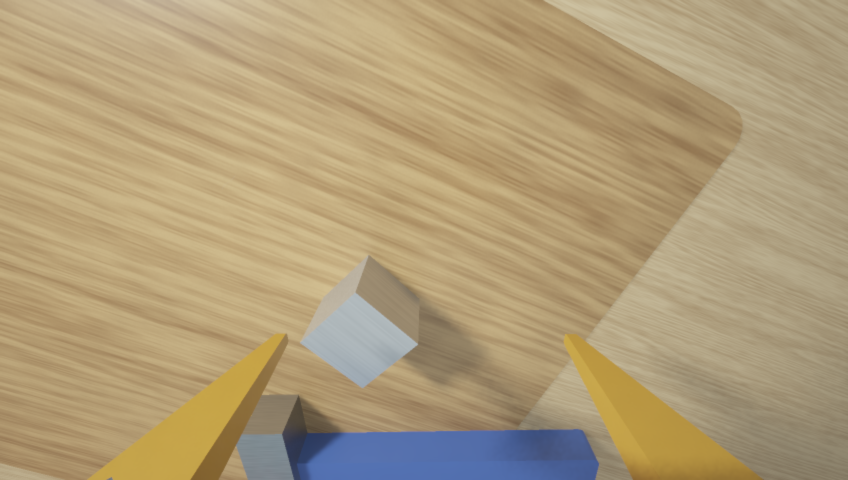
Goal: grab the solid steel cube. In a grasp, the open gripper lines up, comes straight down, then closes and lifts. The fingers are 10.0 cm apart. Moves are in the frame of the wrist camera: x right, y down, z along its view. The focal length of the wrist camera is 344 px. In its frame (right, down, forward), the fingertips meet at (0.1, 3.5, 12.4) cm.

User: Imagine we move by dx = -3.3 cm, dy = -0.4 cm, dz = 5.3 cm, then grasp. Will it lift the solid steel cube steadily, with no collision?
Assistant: No.

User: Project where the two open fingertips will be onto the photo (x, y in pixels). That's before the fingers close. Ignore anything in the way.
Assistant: (265, 300) and (458, 301)
